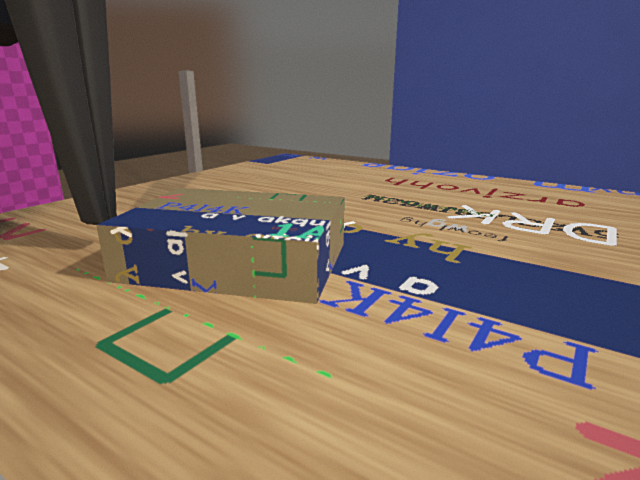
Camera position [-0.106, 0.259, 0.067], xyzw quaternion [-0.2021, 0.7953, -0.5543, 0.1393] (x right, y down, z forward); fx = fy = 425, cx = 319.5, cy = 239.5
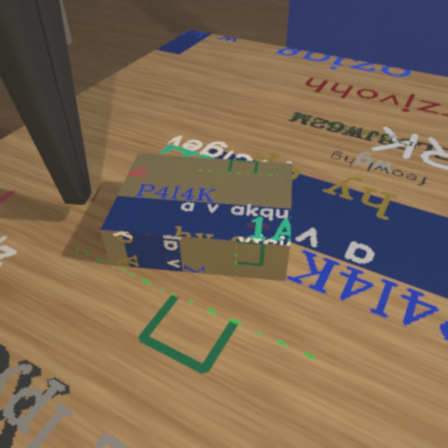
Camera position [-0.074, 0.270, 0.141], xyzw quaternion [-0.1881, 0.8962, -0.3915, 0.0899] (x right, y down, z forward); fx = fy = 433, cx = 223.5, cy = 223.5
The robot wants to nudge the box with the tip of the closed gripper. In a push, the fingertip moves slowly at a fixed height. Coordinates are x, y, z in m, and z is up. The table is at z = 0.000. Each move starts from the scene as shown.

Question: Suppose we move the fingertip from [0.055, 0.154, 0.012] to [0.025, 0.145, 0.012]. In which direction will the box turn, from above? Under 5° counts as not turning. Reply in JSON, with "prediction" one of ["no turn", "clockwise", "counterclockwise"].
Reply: {"prediction": "no turn"}

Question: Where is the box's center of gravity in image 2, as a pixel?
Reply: [205, 212]

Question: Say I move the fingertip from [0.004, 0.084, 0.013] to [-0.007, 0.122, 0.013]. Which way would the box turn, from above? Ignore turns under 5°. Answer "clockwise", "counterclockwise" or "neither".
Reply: clockwise

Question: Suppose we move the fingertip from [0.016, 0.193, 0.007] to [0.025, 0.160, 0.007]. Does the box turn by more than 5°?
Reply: Yes
